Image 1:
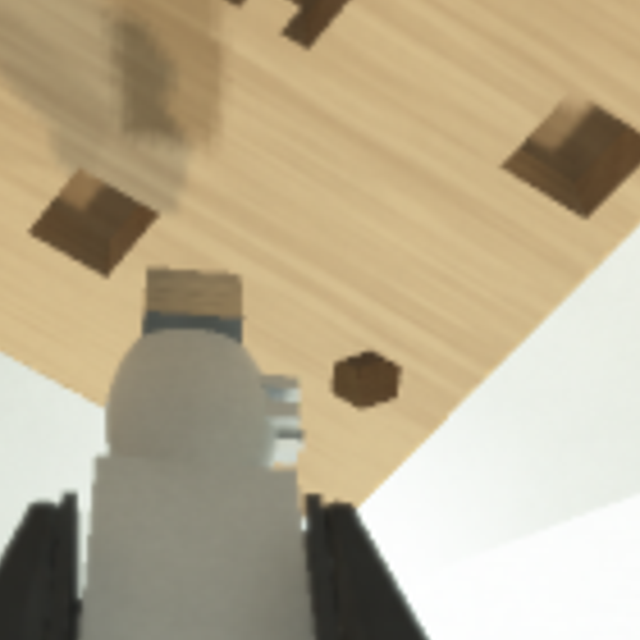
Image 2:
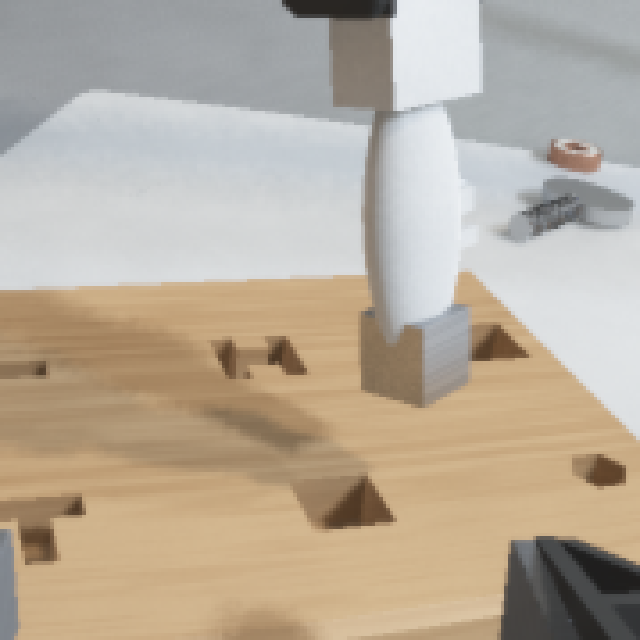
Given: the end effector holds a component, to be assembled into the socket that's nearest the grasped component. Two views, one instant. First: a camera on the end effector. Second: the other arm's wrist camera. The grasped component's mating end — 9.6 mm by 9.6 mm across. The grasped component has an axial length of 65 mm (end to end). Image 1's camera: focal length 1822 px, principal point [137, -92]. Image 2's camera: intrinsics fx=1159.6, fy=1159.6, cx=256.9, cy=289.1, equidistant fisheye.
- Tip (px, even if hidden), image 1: [190, 311]
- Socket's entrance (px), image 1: [93, 223]
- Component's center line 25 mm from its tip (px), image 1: [191, 440]
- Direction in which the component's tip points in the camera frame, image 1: [0.02, -0.25, 0.97]
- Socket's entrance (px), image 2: [341, 501]
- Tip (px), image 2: [415, 387]
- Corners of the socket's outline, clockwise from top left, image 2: [288, 481], [366, 473], [397, 522], [314, 531]
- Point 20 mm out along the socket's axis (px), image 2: [363, 358]
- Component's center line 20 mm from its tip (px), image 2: [413, 229]
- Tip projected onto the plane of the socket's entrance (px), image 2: [401, 472]
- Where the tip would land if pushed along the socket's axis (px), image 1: [191, 237]

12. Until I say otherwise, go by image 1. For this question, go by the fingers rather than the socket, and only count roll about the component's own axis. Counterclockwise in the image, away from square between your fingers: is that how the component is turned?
No

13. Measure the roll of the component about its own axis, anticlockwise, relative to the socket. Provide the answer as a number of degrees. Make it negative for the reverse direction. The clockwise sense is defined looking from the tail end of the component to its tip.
30

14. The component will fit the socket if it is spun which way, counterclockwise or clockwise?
clockwise

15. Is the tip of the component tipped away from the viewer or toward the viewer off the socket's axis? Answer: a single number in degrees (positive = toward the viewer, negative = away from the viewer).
-11

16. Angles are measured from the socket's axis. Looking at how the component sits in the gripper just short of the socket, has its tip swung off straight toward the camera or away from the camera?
Its tip has swung 11° away from the camera.

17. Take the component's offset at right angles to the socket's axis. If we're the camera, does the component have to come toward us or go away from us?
toward us
